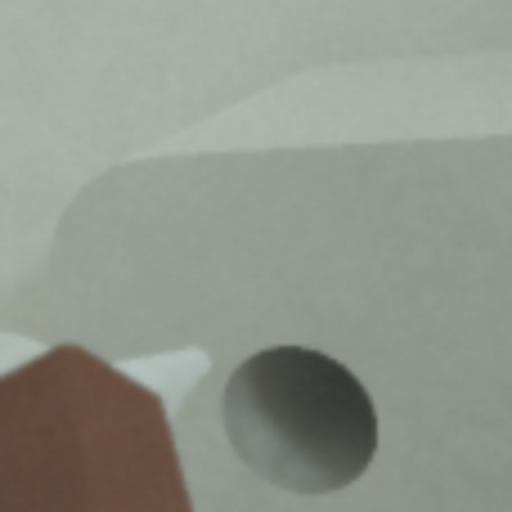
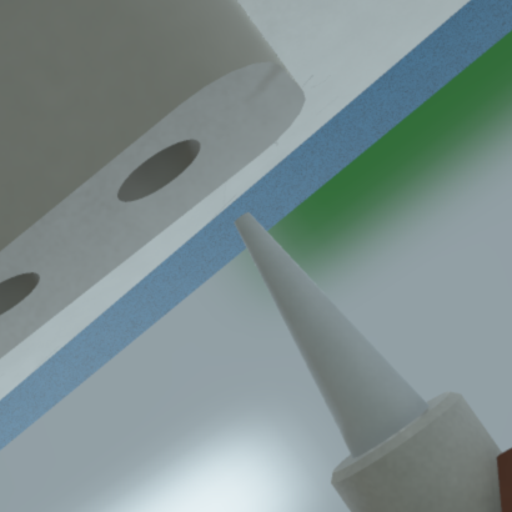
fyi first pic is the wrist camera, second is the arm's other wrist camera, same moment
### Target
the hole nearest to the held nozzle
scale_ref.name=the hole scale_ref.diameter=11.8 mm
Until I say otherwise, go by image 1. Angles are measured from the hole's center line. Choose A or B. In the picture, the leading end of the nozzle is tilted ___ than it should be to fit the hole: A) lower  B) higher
A

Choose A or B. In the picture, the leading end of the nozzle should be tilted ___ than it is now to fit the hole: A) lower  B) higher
B

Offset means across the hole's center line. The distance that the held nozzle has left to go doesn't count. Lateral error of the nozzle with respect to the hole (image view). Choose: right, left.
Left

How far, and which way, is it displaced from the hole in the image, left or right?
5.2 mm left

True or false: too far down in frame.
False

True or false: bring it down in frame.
True
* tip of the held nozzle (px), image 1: x=195, y=363
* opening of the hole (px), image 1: x=298, y=420
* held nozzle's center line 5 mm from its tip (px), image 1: x=169, y=378
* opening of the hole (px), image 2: x=159, y=171
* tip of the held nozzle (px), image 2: x=241, y=217
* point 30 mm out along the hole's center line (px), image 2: x=303, y=377
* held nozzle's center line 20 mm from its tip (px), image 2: x=333, y=349
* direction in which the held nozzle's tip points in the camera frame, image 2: [-0.57, -0.82, 0.05]
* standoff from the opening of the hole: 8.8 mm
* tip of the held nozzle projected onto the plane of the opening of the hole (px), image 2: x=201, y=161
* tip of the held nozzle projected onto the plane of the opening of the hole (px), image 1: x=237, y=331
